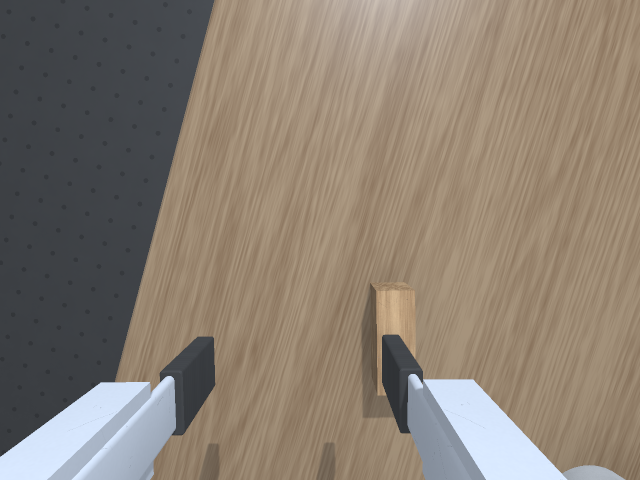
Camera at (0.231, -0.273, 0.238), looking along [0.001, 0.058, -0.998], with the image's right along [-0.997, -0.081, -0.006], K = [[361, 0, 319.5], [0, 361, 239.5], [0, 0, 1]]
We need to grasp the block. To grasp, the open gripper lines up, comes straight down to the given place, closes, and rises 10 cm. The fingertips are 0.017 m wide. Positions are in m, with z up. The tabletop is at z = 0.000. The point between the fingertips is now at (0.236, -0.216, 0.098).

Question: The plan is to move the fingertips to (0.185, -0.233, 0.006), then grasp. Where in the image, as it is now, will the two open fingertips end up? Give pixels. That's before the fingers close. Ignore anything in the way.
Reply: (337, 285) and (439, 284)

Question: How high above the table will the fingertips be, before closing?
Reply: 0.006 m

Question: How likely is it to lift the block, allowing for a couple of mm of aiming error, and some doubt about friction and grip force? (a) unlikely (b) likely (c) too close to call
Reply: b

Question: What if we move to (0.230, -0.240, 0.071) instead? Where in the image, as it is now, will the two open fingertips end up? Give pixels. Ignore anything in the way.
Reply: (247, 289) and (389, 287)

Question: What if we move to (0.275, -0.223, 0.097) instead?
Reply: (119, 335) and (285, 333)

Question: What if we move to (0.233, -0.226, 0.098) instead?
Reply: (223, 337) and (390, 335)

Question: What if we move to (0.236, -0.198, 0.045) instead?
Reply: (241, 356) and (362, 354)

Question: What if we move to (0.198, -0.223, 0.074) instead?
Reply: (312, 333) and (456, 332)

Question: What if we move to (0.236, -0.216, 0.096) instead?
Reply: (216, 359) and (381, 358)

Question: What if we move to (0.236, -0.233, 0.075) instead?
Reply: (232, 305) and (377, 303)
